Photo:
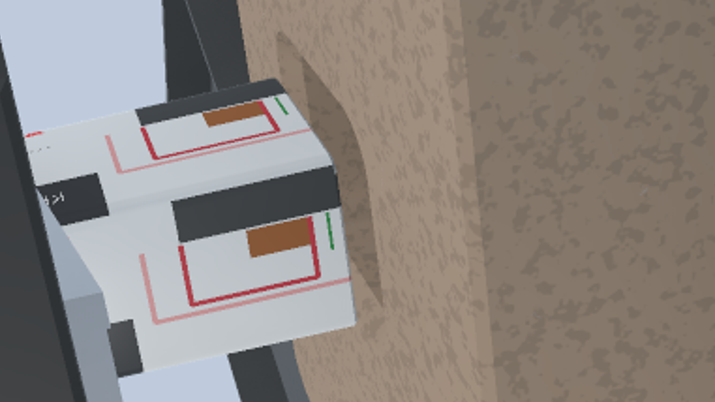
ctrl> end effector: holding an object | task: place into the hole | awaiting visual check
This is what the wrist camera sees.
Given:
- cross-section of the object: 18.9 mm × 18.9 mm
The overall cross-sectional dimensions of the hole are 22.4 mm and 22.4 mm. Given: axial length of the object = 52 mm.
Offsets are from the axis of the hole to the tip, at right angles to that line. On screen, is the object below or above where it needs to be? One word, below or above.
below
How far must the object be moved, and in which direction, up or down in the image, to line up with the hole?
1 mm up
